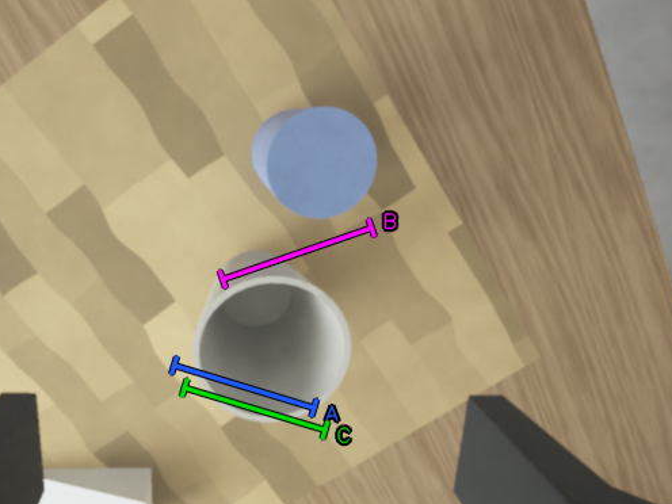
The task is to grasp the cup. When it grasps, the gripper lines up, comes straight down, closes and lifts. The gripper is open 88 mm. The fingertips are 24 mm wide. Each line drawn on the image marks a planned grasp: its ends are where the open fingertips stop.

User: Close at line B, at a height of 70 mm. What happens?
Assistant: A finger hits the cup on the way in.
